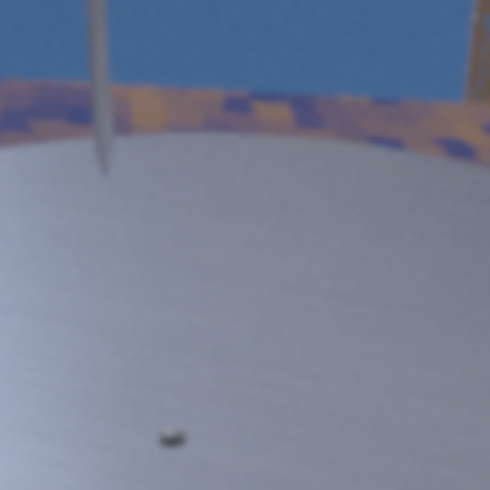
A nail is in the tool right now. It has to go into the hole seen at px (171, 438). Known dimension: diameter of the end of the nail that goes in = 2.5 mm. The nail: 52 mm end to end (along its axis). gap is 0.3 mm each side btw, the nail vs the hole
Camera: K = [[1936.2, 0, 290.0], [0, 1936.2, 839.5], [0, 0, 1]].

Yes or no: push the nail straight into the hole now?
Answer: No. Shift the nail 6 mm right and 44 mm toward the camera. Then slide it straight in.
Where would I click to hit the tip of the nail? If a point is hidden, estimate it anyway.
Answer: (105, 177)
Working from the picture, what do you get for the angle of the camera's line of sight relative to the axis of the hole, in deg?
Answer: 60 degrees
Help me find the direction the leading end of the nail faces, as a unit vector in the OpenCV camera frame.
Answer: [-0.01, 0.76, 0.65]
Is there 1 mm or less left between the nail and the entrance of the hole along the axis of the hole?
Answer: No
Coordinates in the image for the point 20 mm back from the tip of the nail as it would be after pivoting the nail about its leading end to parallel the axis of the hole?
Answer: (92, 18)
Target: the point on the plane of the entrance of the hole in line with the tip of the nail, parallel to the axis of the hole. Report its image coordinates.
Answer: (113, 269)
